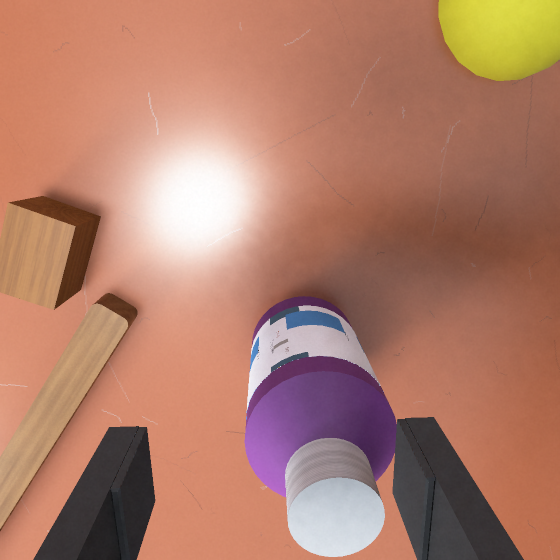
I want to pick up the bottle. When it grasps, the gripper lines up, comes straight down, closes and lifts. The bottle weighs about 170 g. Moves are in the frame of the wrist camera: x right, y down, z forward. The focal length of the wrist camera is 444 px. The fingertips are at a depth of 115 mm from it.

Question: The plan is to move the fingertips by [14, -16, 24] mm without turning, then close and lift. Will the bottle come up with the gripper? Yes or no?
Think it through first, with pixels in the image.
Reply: Open fingertips: [218, 380] and [419, 374]
Their height above the table: 97 mm
Way in: clear.
Between the pads: nothing. They close 6 mm to the side of it.
Answer: No
